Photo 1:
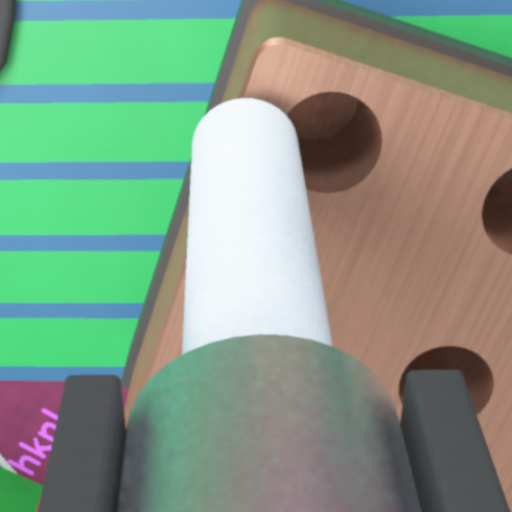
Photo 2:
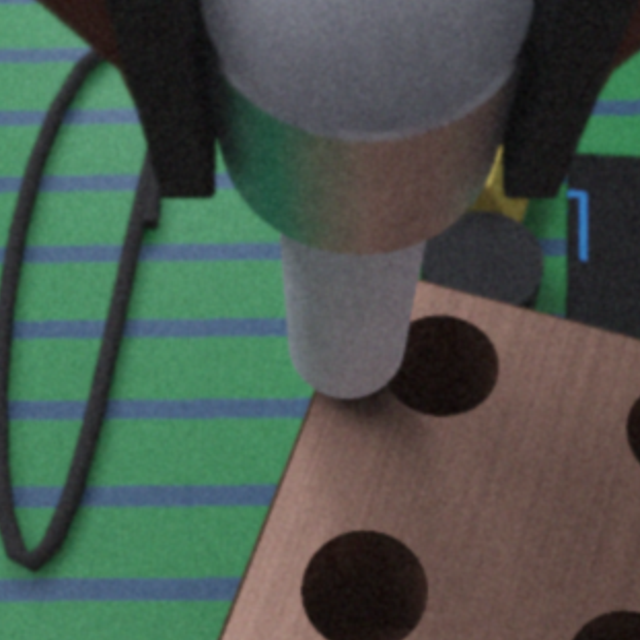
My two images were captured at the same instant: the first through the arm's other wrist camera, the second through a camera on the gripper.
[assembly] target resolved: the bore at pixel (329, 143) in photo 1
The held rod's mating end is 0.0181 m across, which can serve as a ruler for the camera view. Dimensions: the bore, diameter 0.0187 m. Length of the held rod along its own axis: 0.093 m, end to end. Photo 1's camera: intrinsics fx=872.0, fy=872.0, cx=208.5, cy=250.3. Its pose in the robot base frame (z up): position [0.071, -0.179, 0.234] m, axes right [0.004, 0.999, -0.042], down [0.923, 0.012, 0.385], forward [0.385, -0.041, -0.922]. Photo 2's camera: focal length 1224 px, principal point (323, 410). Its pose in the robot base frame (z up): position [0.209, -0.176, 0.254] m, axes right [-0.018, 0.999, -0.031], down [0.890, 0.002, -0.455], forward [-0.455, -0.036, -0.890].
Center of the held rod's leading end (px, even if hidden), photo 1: (244, 144)
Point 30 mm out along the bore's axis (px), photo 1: (346, 199)
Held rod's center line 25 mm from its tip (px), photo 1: (249, 221)
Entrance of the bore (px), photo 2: (440, 364)
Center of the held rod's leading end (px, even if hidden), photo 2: (346, 344)
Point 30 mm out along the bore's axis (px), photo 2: (452, 258)
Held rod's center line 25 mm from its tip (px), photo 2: (349, 285)
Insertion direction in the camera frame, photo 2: [0.03, 0.46, 0.89]
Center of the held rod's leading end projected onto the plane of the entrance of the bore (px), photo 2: (346, 359)
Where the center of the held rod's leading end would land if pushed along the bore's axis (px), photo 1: (244, 137)
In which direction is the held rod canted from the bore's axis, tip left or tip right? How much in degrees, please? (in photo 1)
0°
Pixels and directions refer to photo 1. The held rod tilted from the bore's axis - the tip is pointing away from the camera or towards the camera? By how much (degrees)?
11° towards
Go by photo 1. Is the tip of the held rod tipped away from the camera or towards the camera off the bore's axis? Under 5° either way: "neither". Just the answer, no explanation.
Towards
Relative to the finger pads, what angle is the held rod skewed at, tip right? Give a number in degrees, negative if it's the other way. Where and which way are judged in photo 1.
0
